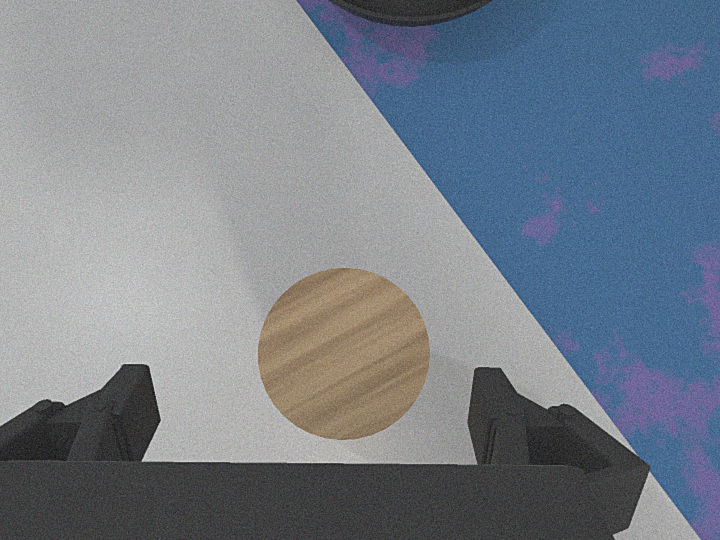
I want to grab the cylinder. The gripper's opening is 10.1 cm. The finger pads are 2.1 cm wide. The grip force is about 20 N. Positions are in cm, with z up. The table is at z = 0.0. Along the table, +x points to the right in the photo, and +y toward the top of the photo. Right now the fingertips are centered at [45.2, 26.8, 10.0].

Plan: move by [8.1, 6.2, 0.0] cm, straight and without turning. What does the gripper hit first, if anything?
The cylinder
